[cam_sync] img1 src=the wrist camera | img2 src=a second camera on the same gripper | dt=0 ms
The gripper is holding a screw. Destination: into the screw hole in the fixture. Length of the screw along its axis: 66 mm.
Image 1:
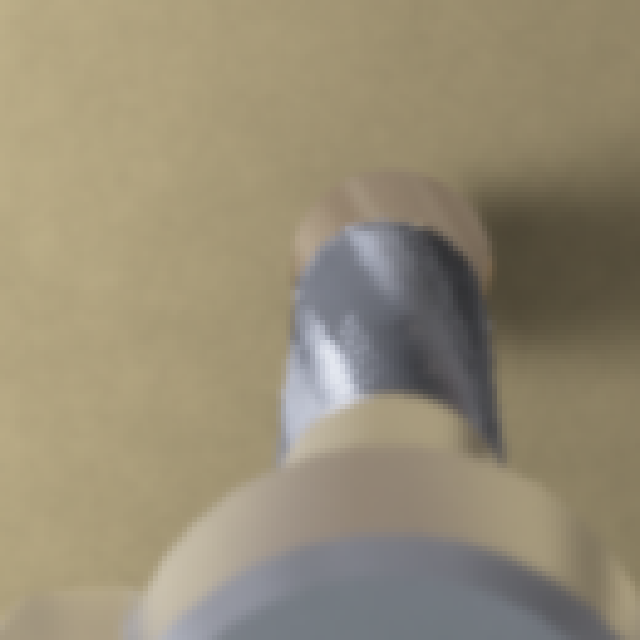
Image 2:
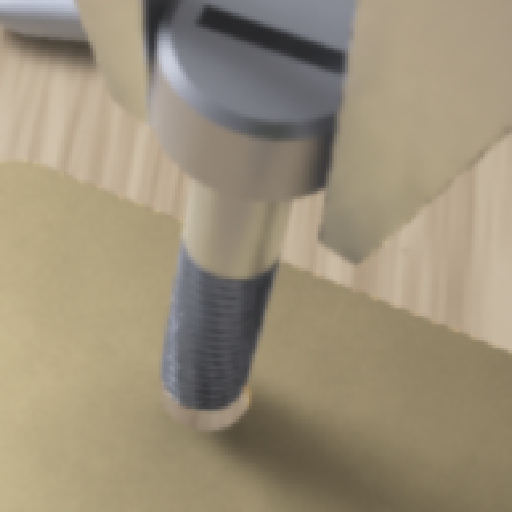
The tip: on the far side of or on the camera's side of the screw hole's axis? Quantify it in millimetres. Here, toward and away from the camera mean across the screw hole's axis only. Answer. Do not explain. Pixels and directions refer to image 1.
1.1 mm to the far side
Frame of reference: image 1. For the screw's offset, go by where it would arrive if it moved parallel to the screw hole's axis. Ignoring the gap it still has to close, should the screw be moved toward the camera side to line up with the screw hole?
Yes
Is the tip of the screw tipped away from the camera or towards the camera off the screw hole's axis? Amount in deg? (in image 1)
0 deg
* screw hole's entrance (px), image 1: (391, 266)
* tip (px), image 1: (390, 308)
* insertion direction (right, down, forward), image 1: [0.00, -0.19, 0.98]
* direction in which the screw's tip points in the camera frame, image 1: [0.00, -0.19, 0.98]
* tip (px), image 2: (203, 375)
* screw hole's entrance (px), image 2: (204, 390)
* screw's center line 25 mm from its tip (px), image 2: (225, 273)
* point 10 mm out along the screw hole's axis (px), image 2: (212, 353)
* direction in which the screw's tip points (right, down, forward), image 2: [-0.06, 0.51, 0.86]
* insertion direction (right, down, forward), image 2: [-0.06, 0.51, 0.86]
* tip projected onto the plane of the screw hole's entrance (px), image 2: (199, 395)
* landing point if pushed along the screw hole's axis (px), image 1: (390, 283)
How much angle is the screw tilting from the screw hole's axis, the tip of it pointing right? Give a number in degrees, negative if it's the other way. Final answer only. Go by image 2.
0
